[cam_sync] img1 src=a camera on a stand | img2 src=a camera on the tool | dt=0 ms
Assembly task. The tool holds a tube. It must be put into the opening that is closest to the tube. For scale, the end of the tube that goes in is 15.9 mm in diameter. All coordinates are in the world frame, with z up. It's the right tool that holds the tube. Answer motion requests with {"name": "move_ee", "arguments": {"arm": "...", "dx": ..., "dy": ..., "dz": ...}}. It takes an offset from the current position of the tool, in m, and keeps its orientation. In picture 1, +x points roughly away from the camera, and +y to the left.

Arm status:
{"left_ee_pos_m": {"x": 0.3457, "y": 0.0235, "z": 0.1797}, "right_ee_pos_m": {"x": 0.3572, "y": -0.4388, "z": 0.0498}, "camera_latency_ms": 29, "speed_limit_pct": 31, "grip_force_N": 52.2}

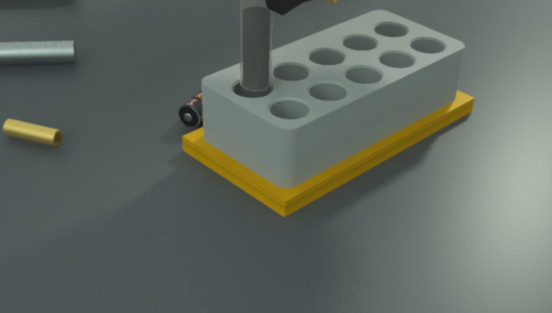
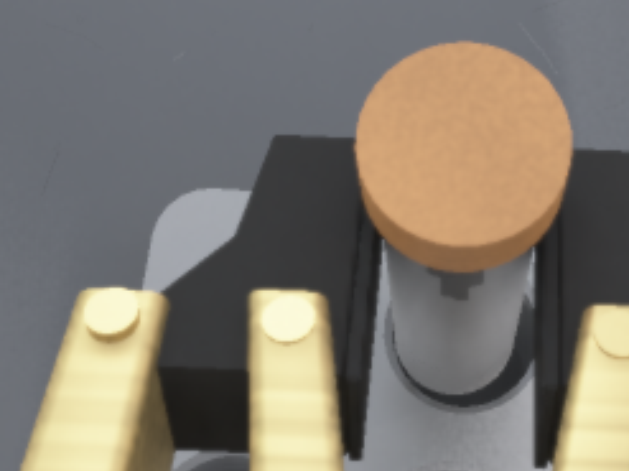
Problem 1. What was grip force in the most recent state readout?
52.2 N

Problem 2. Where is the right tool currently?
{"x": 0.3572, "y": -0.4388, "z": 0.0498}

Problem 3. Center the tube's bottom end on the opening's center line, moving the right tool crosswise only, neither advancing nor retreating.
{"name": "move_ee", "arguments": {"arm": "right", "dx": 0.0000, "dy": 0.0018, "dz": 0.0000}}
